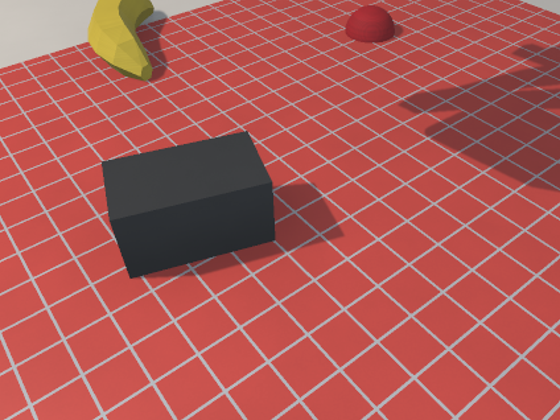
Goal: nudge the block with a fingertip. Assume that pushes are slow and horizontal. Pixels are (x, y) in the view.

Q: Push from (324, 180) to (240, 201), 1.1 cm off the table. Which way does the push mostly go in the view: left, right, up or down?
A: left

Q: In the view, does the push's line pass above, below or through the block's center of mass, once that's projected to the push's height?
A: Through it

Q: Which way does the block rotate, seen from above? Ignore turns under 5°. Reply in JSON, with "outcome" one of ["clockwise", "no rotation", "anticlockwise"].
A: {"outcome": "no rotation"}
